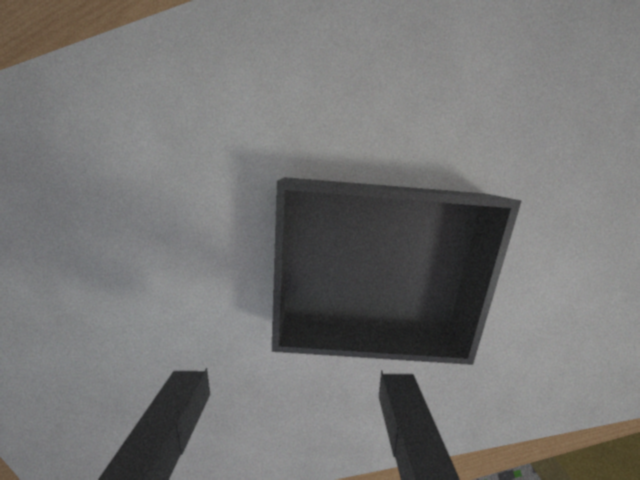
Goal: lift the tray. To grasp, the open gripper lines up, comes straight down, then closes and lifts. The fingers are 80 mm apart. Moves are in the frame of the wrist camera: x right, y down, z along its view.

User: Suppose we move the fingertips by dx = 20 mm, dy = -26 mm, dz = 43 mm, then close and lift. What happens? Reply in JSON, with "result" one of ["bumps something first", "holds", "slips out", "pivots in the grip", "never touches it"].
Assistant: {"result": "holds"}

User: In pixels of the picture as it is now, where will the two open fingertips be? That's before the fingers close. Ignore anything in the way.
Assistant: (268, 304) and (395, 305)

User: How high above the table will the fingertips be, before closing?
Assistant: 7 mm

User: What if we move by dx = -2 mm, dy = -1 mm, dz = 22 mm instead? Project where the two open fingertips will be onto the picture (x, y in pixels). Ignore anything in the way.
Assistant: (221, 358) and (366, 360)

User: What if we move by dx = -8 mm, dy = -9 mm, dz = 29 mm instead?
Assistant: (216, 339) and (355, 341)

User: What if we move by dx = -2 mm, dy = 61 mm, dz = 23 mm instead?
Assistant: (222, 468) and (366, 469)
